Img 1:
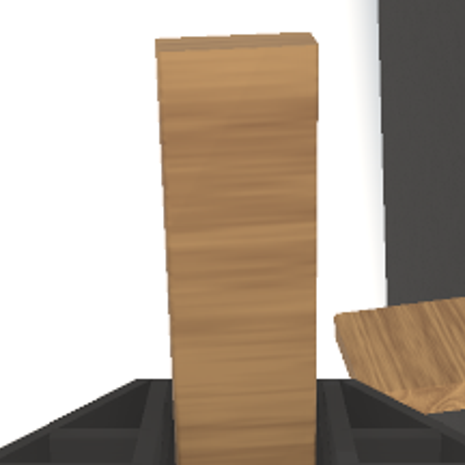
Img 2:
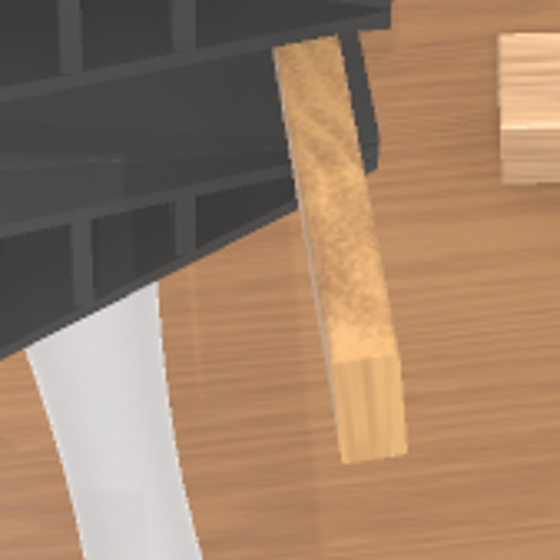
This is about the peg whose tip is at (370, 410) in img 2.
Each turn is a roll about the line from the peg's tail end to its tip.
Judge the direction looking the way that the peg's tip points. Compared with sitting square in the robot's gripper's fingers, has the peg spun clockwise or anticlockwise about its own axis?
clockwise
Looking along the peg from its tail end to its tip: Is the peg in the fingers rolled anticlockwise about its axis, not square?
no
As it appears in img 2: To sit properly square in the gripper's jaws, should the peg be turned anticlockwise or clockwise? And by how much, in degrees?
6.3° clockwise
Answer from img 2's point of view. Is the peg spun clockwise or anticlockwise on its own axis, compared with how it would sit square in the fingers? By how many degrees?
6.3° anticlockwise
